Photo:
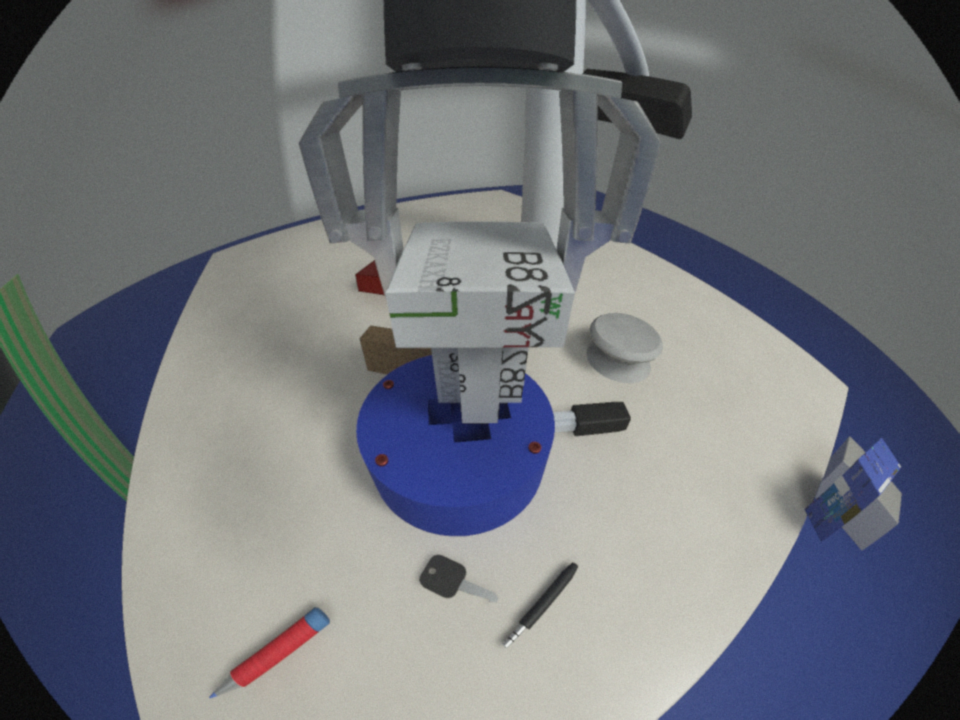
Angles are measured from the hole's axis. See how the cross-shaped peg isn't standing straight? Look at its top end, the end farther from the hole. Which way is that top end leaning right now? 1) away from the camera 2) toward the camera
2
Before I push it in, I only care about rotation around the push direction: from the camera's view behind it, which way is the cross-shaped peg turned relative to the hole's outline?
Clockwise
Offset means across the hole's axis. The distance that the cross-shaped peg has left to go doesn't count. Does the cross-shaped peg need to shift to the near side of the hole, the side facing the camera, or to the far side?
near
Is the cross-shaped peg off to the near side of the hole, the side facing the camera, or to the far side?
far
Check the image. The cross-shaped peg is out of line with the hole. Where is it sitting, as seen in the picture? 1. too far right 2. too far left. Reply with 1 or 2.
1
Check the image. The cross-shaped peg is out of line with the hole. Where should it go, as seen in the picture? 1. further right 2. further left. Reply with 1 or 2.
2
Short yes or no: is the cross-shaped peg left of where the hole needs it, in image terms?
No
